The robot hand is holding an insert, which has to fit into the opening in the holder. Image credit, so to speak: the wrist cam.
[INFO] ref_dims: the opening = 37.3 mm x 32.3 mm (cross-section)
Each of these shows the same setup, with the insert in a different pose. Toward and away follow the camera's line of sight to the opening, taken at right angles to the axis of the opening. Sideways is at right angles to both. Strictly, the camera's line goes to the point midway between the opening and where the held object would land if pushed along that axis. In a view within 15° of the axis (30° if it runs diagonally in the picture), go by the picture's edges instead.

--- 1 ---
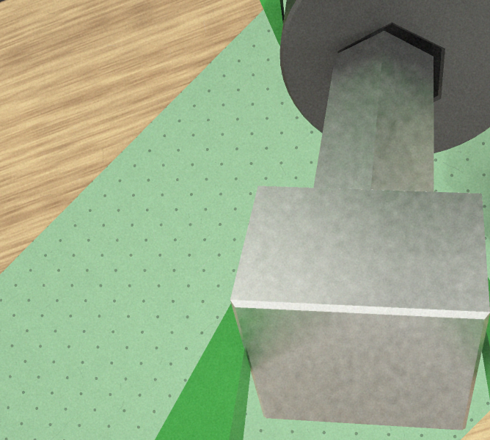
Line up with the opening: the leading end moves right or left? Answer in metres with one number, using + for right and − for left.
0.0022
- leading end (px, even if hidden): (384, 76)

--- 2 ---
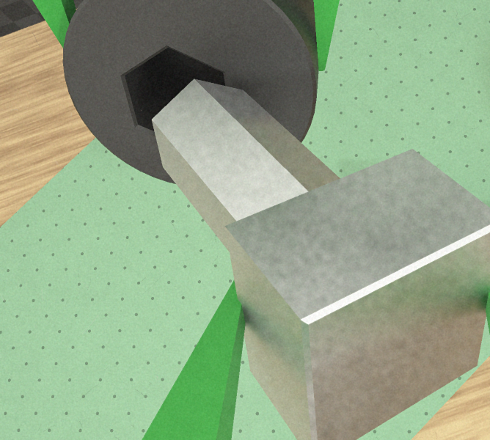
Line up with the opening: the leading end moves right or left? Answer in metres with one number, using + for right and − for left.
-0.0096
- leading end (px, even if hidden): (201, 126)

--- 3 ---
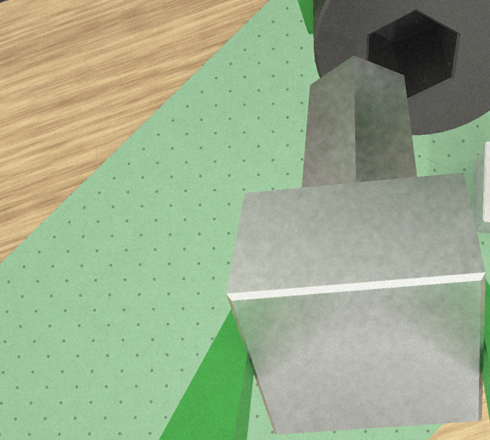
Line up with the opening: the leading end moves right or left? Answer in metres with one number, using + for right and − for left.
0.0206
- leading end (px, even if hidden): (359, 101)

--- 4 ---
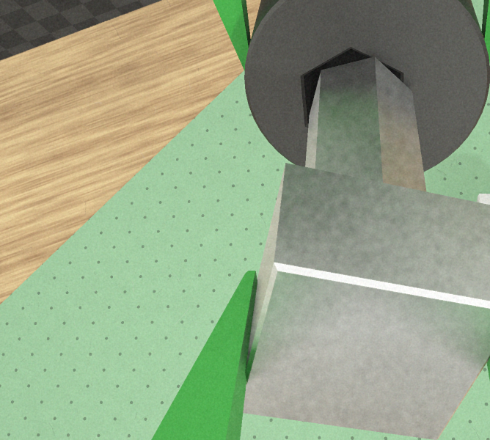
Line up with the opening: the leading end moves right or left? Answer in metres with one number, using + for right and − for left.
-0.0024
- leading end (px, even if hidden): (359, 101)
